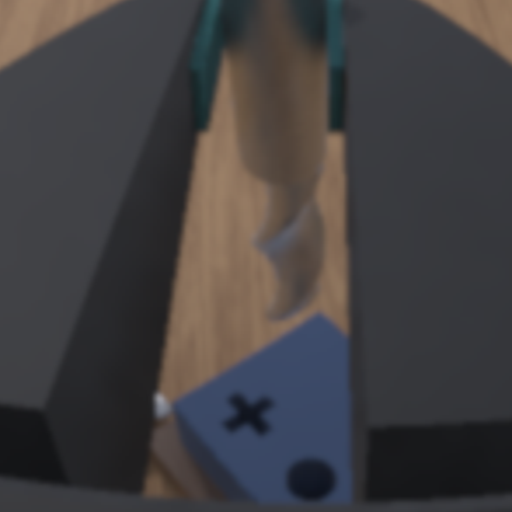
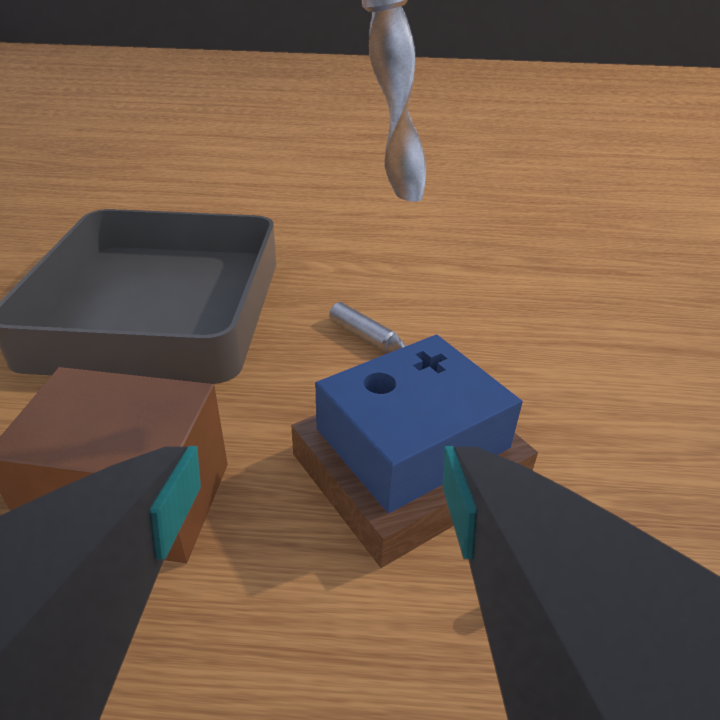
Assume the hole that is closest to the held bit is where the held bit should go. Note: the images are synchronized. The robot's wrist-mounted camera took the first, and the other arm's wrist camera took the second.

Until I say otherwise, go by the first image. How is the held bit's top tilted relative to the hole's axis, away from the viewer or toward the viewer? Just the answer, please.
Toward

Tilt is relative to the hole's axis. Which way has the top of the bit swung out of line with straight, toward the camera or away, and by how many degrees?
Toward the camera, 11°

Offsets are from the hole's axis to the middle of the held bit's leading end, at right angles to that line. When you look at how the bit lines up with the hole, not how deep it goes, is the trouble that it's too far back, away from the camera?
Yes

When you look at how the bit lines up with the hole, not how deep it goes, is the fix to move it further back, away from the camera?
No

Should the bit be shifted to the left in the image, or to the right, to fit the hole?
It should be shifted to the right.

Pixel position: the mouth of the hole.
[311, 479]

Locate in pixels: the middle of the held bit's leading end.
[293, 301]

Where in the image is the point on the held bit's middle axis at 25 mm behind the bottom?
[288, 239]

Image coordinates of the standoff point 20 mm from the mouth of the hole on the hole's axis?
[311, 446]

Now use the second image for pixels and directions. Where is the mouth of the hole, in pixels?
[379, 383]

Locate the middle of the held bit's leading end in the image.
[408, 196]

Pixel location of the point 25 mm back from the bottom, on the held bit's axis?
[398, 111]

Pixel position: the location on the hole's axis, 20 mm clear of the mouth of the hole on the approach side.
[382, 340]

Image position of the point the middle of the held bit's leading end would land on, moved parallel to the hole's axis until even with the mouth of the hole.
[394, 378]

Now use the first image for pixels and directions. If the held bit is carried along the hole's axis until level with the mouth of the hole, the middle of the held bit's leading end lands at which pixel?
[297, 461]

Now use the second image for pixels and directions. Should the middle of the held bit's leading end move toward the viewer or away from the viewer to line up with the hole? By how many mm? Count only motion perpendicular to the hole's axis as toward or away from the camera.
3.3 mm toward

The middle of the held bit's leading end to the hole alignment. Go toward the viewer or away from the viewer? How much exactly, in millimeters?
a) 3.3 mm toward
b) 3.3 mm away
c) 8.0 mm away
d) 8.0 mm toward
a
